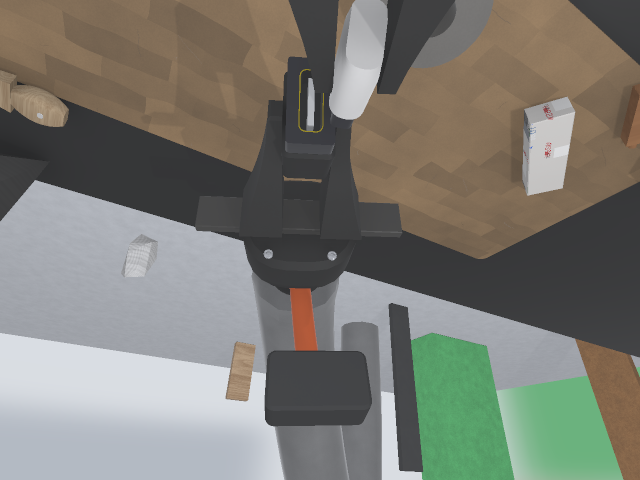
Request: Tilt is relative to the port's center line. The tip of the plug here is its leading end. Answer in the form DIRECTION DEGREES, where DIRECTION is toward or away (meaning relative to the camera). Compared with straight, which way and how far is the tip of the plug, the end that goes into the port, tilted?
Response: toward 3

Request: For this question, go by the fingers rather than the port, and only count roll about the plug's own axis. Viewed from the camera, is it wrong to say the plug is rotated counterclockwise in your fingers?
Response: Yes

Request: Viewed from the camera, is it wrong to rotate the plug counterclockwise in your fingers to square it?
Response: No

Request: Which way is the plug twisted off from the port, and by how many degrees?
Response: Clockwise, 7°

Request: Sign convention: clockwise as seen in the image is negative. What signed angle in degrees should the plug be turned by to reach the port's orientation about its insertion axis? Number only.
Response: 7

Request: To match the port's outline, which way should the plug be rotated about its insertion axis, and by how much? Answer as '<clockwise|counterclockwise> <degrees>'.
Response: counterclockwise 7

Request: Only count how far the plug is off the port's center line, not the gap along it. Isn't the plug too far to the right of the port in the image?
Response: Yes

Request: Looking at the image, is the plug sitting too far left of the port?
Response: No
